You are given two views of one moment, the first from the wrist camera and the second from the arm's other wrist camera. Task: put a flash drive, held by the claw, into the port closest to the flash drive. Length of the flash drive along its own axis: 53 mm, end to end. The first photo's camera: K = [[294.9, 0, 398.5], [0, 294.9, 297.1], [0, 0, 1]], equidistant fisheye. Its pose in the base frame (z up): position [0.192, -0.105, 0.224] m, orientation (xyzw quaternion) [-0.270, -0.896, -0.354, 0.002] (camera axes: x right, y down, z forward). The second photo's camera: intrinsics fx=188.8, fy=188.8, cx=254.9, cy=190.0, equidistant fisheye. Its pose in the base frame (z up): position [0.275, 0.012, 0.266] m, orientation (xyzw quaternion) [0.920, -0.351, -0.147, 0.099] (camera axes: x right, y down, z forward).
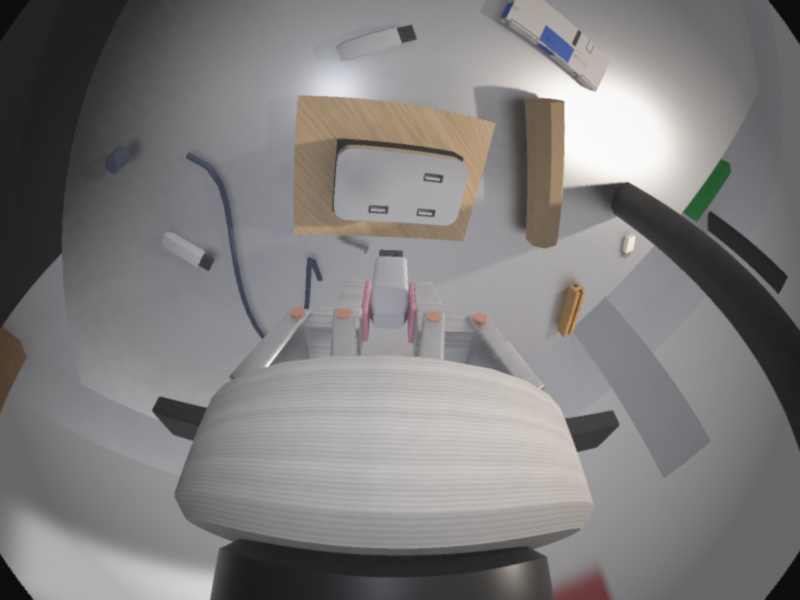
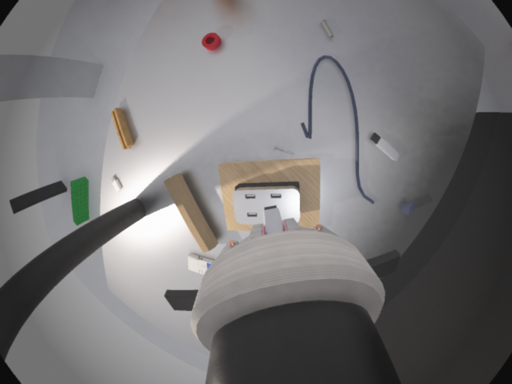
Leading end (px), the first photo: [391, 253]
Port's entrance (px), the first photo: [378, 209]
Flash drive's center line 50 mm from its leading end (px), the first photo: [388, 315]
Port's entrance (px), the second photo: [276, 195]
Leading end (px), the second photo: [270, 208]
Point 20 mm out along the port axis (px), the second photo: [274, 201]
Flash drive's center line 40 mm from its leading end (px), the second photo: [274, 228]
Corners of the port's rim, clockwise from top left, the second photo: [270, 194], [281, 193], [281, 197], [271, 198]
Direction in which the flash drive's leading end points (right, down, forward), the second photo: [0.00, -0.32, 0.95]
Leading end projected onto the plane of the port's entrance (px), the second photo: [275, 192]
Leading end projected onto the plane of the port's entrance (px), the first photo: [377, 214]
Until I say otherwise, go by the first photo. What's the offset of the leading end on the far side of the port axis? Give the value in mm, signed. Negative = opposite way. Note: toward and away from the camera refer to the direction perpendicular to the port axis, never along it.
3.6
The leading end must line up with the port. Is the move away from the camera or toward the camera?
Toward
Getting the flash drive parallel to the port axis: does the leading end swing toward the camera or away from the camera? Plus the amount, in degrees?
Toward, 7.2°
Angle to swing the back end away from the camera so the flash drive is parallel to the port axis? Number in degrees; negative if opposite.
7.2
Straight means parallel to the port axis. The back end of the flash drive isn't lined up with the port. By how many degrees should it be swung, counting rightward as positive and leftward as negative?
+9.3°
